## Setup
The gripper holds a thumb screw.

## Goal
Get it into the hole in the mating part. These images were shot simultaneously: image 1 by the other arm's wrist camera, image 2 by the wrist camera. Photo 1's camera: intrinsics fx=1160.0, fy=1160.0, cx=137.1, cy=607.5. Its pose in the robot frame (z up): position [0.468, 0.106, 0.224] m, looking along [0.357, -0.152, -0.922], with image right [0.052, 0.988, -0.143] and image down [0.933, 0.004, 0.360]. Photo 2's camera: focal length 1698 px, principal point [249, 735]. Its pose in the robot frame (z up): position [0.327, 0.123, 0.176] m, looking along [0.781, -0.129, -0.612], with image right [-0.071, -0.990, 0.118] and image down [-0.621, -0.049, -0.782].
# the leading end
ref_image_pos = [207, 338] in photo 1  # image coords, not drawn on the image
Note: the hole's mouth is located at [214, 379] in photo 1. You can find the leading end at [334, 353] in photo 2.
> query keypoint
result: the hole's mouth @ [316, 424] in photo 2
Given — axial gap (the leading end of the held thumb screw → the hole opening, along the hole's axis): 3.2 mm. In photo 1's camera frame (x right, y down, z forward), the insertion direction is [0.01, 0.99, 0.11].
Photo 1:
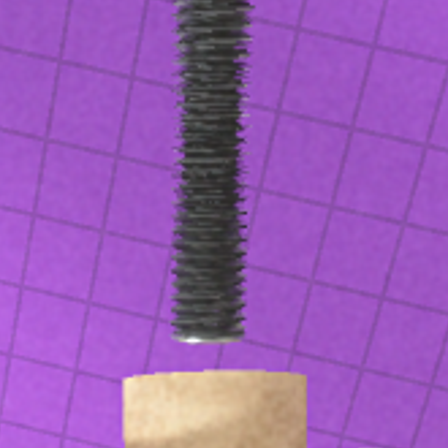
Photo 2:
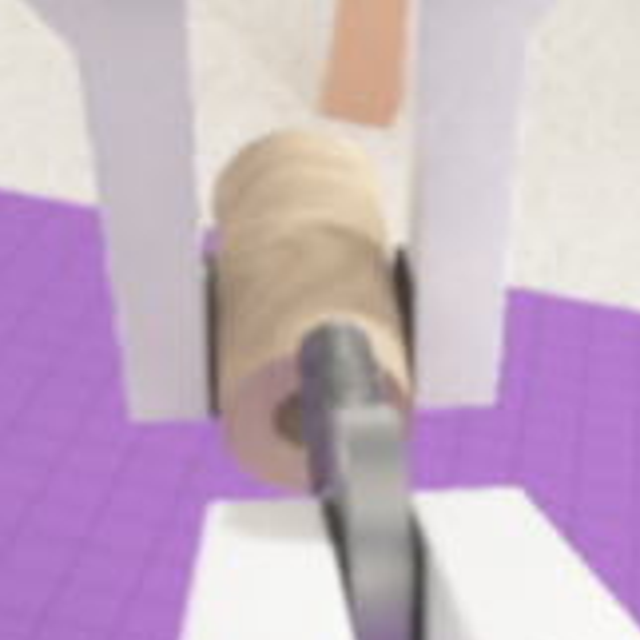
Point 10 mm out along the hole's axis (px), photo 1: [213, 289]
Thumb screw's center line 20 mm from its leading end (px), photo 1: [211, 128]
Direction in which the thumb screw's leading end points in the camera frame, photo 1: [0.01, 0.93, 0.38]
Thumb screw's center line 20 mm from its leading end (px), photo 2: [348, 446]
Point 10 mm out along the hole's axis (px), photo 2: [322, 489]
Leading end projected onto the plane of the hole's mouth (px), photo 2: [332, 333]
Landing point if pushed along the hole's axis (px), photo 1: [208, 369]

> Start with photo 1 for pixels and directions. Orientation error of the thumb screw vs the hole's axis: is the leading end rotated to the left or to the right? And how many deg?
1 deg left

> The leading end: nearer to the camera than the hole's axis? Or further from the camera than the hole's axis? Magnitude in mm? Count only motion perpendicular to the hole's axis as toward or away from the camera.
12.5 mm nearer

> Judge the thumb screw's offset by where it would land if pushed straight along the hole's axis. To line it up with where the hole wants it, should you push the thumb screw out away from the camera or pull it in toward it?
Push out

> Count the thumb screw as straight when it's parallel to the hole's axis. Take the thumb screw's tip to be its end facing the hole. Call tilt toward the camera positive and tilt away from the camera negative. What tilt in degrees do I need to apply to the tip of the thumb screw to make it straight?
+16°

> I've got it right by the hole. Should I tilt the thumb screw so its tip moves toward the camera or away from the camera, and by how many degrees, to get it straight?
Tip toward the camera, 16°

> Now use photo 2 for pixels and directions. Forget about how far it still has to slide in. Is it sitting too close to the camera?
Yes

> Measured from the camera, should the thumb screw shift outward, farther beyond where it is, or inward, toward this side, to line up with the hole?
Outward

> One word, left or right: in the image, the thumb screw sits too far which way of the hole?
right

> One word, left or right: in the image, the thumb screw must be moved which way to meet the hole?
left
